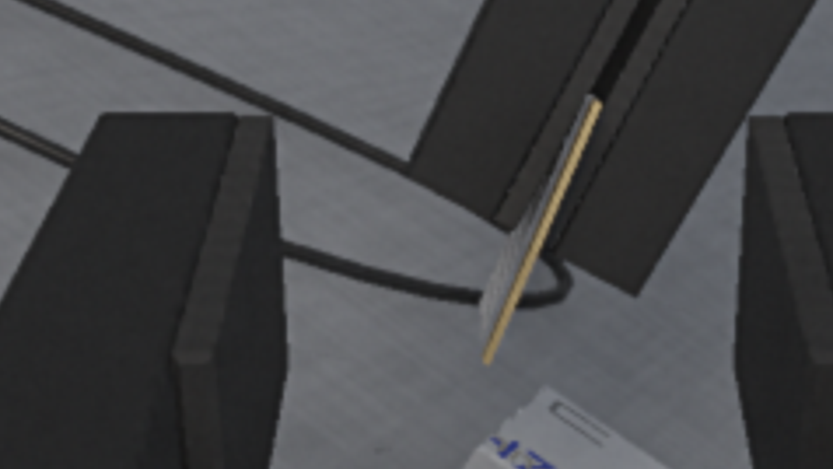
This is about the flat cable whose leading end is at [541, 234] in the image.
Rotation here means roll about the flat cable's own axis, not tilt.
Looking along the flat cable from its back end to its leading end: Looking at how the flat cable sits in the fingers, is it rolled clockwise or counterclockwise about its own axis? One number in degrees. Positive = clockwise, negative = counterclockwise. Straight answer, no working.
5
